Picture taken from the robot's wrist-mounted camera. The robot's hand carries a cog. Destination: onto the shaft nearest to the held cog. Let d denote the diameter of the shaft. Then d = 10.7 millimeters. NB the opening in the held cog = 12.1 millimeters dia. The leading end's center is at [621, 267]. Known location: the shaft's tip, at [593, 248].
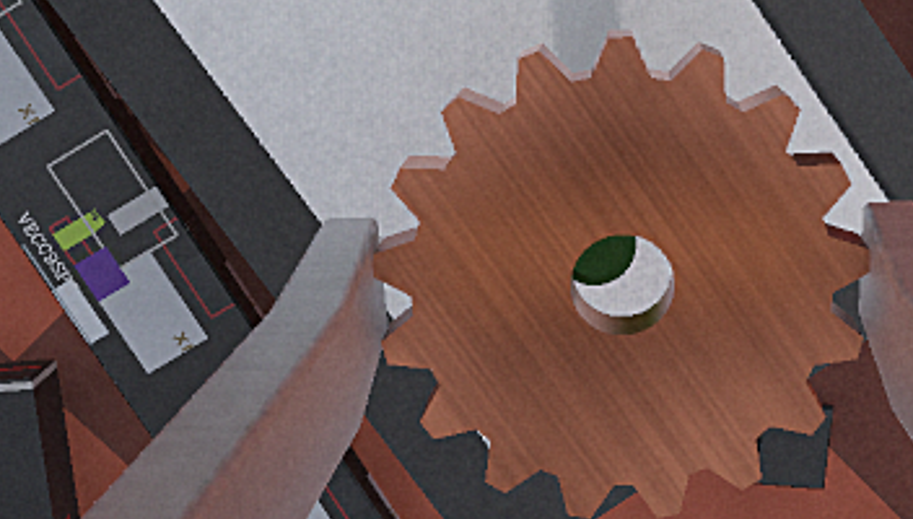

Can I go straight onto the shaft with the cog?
No. Move the cog 0.0034 m left and 0.0012 m up in the image. Then slide it straight on.
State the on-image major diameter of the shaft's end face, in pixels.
59 px
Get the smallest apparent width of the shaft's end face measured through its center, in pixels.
57 px
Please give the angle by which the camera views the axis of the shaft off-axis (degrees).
15 degrees
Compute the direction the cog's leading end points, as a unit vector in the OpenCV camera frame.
[-0.02, -0.16, 0.99]
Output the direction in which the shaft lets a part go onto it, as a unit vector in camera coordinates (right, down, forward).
[-0.02, -0.16, 0.99]
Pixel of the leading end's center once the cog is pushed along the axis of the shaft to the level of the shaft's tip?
[621, 257]
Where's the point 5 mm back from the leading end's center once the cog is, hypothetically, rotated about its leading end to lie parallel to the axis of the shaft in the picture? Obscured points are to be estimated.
[622, 279]
